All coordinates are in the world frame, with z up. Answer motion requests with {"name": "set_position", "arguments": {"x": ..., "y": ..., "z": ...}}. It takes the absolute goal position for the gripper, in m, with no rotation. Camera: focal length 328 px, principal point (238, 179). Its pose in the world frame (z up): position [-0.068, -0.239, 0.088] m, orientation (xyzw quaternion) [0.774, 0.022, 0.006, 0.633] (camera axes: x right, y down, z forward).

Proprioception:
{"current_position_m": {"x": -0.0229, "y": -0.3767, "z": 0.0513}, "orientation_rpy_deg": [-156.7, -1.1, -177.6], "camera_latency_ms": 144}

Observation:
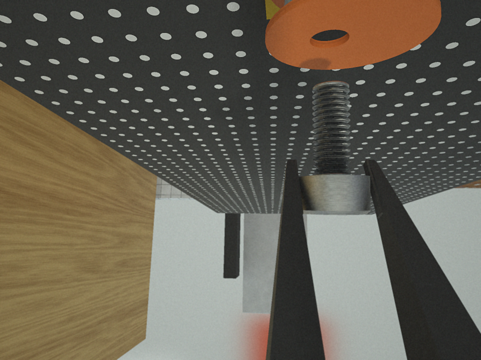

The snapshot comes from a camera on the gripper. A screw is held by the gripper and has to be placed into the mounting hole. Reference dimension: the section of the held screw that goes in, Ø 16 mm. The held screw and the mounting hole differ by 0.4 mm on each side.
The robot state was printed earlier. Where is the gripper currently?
{"x": -0.0229, "y": -0.3767, "z": 0.0513}

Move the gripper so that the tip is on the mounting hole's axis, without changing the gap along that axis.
{"name": "set_position", "arguments": {"x": -0.0232, "y": -0.3765, "z": 0.0513}}
